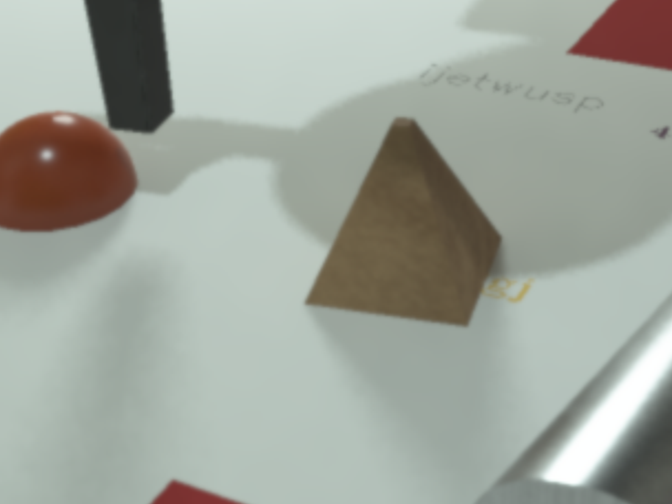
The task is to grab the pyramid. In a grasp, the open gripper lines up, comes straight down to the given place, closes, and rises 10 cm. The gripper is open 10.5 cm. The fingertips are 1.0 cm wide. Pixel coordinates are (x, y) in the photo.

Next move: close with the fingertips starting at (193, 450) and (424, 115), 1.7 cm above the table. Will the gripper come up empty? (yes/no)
no
